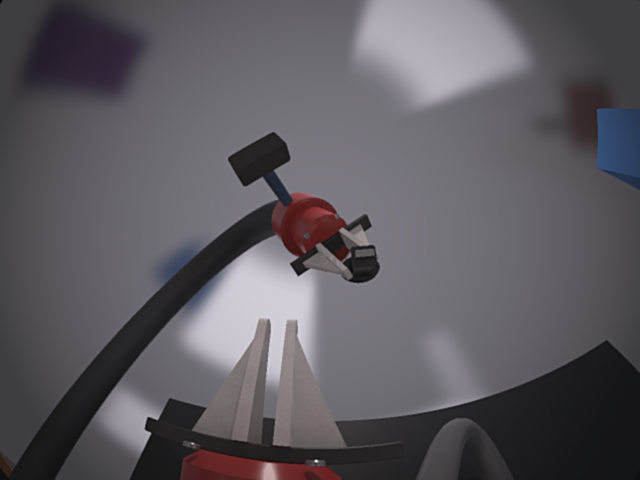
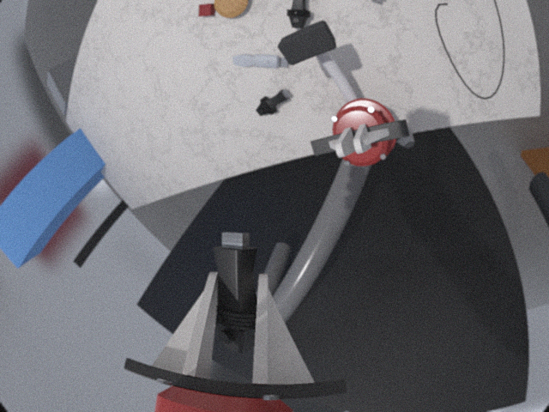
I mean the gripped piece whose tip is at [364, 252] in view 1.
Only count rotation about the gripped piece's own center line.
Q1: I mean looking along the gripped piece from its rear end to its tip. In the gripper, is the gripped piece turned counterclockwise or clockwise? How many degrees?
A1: counterclockwise, 31 degrees

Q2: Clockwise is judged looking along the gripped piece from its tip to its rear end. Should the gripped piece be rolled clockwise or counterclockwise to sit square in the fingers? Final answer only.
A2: counterclockwise

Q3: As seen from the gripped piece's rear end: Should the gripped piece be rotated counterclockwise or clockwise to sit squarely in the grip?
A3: clockwise
